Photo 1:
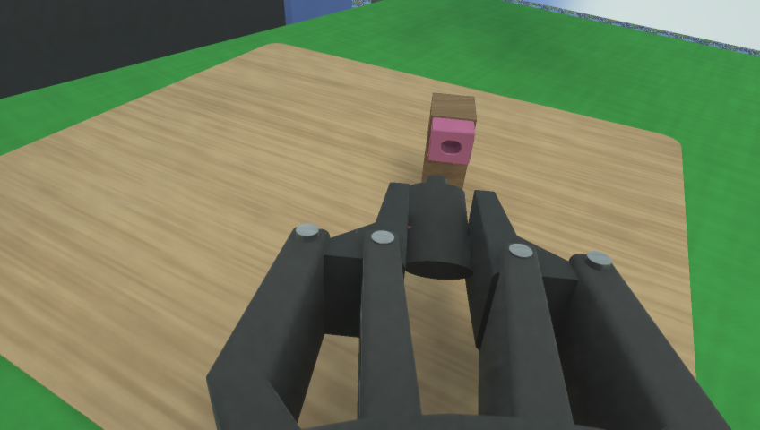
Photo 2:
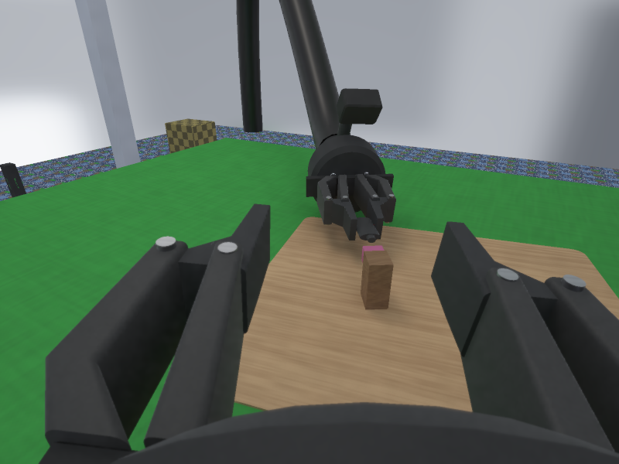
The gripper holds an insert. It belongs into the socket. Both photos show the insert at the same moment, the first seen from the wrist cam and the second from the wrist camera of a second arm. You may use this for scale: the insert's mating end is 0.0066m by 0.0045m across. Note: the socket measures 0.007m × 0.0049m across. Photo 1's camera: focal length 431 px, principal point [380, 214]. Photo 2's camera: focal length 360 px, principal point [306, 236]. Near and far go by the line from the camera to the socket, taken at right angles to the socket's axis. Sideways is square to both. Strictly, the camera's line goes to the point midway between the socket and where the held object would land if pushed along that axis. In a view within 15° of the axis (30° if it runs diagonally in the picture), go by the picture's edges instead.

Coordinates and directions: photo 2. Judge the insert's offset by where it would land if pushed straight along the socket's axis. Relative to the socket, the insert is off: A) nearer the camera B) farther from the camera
B
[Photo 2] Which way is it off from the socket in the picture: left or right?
Right
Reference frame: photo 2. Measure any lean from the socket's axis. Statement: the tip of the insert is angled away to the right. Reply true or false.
true
